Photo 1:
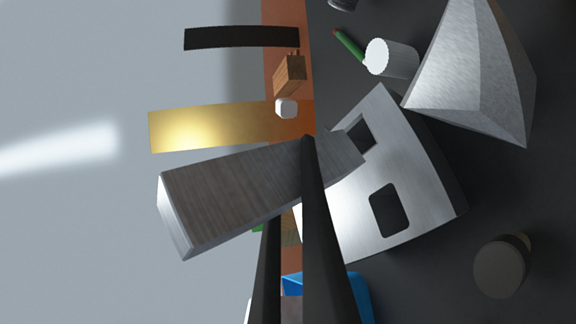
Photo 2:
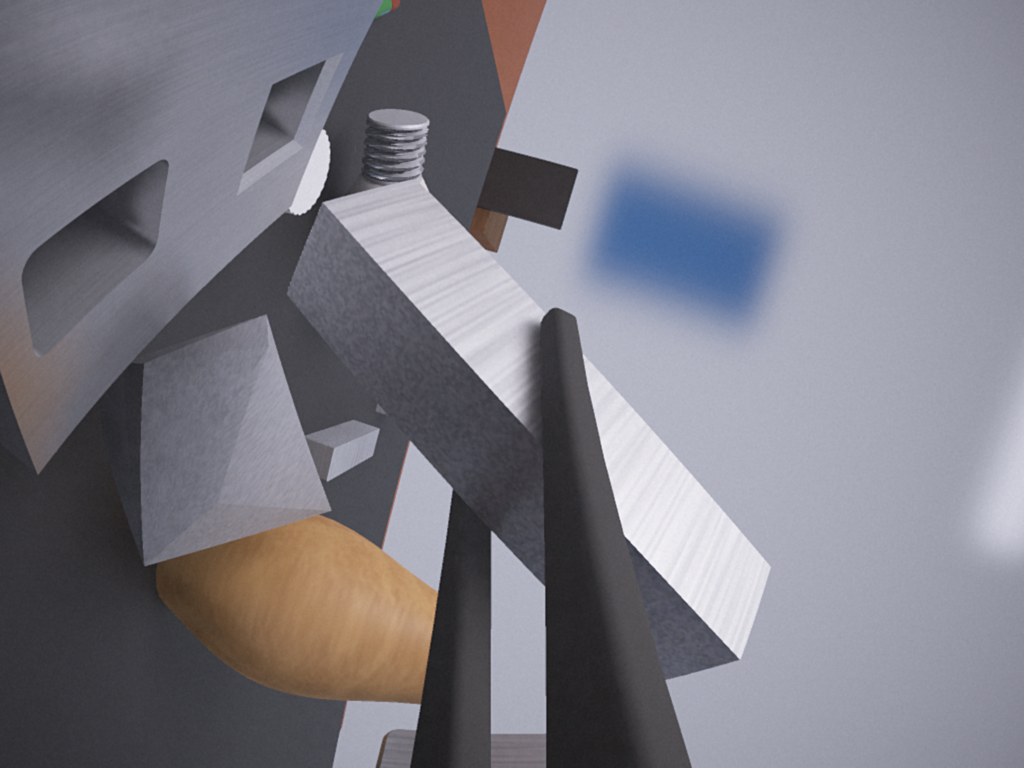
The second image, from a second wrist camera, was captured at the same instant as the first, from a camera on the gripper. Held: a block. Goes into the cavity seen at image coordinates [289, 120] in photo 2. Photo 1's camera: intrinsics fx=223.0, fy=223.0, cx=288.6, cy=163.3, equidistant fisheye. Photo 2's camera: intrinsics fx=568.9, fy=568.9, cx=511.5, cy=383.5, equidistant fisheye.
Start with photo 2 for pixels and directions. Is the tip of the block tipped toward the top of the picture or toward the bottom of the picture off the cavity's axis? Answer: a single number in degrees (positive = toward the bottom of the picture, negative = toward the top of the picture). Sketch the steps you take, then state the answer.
Tip at x=348, y=233
50 mm back along its center line: x=570, y=477
If it were straight, that would be at x=605, y=400
The difference has a component of 71.1 px toward the bottom of the picture
At about 6.38 px/mm, that's 71.1 / 6.38 = 11.1 mm
Its tail end leans asin(11.1 / 50) = 13° that way, so its tip points toward the top of the picture
=> -13
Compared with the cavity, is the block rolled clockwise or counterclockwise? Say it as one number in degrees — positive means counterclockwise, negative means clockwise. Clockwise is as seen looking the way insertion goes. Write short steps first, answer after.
Across its tip, its midline runs from x=330, y=271 to x=369, y=189
Matched to the cavity, that would run from x=330, y=271 to x=369, y=189
So it's rolled about 0°
=> 0
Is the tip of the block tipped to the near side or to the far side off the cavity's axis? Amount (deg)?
18° to the far side
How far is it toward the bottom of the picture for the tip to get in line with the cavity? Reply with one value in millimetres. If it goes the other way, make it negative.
-10.8
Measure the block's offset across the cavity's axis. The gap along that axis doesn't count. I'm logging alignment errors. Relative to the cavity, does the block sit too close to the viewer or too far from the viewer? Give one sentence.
It sits too close to the viewer.
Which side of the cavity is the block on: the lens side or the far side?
the lens side
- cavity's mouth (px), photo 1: x=356, y=138
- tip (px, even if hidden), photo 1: x=341, y=155
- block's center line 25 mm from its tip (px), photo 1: x=311, y=168
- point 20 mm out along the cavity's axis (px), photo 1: x=333, y=132
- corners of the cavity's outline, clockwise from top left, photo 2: x=275, y=91, x=335, y=62, x=301, y=143, x=245, y=183
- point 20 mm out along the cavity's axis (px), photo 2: x=378, y=174
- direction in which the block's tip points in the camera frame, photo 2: [-0.67, -0.74, 0.06]
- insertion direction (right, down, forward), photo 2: [-0.82, -0.52, -0.22]
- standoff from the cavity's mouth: 23.3 mm
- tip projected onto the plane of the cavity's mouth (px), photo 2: x=232, y=160
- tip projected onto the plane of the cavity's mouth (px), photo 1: x=368, y=161
